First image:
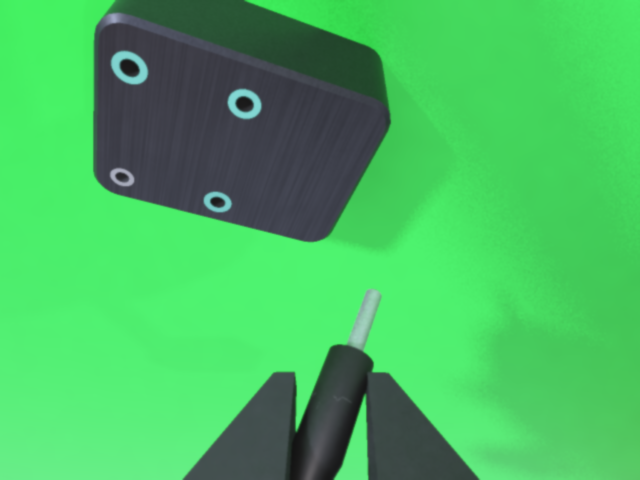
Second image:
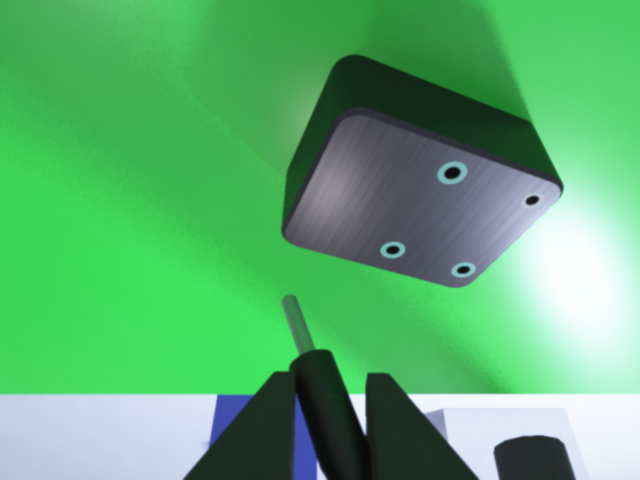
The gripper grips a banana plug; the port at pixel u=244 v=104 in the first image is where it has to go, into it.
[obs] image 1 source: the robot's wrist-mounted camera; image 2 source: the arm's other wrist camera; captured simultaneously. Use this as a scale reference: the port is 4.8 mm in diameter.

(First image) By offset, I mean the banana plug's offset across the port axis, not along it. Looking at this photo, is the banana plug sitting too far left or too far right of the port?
It's sitting too far right.

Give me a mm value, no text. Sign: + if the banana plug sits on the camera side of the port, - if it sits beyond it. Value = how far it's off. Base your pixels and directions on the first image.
-24

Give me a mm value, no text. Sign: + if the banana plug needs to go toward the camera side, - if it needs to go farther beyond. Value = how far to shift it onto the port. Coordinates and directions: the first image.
24

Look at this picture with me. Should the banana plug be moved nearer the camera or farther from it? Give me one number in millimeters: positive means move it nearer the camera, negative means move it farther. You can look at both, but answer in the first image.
+24 mm

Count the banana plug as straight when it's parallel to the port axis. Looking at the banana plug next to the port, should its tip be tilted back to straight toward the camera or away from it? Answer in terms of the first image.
Its tip should be tilted back away from the camera.

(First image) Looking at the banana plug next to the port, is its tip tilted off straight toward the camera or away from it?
Its tip is tilted off toward the camera.

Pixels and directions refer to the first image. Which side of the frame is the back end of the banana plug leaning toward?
Left
